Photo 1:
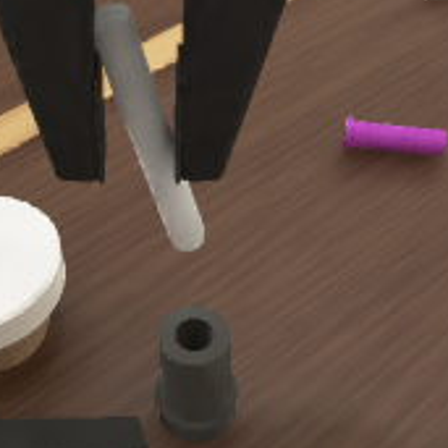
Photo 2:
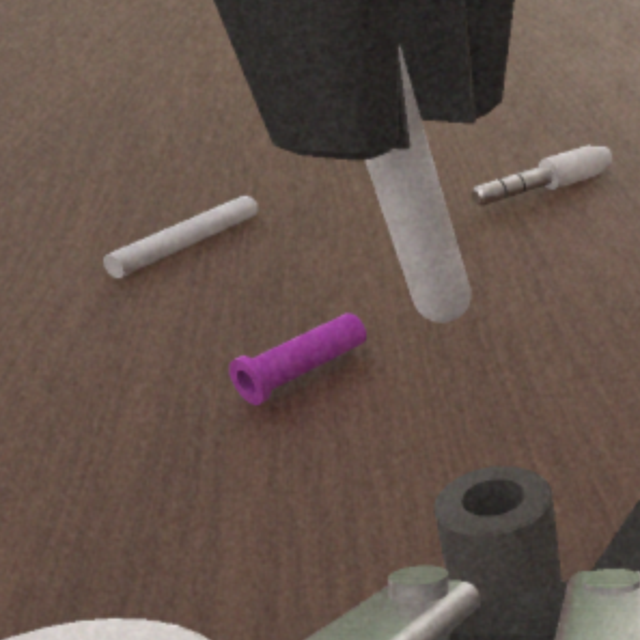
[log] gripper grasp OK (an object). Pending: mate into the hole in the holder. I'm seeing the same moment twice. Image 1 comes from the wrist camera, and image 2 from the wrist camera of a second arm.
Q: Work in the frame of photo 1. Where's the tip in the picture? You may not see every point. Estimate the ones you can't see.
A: (191, 244)

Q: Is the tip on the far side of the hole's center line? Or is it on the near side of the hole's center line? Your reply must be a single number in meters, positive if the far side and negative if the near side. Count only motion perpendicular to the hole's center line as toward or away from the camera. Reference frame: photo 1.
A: 0.0026

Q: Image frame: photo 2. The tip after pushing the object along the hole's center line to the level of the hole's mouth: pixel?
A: (476, 493)

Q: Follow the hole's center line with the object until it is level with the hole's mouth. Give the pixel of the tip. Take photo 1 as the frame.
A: (194, 324)

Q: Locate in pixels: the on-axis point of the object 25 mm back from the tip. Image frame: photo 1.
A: (158, 154)

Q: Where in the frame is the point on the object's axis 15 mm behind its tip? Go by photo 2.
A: (415, 211)

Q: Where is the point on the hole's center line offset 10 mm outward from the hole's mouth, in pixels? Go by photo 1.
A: (192, 307)

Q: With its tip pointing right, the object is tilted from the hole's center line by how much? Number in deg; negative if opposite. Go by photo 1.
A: 12

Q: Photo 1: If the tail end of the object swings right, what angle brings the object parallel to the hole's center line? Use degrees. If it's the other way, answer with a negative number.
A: 12

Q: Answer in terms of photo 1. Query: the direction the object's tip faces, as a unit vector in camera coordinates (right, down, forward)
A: [0.27, 0.70, 0.66]

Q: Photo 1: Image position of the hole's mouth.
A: (194, 334)

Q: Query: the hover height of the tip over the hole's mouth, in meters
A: 0.0269

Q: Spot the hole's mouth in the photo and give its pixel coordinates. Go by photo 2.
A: (493, 497)

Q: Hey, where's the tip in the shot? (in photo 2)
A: (448, 316)

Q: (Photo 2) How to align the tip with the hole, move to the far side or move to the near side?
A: near side
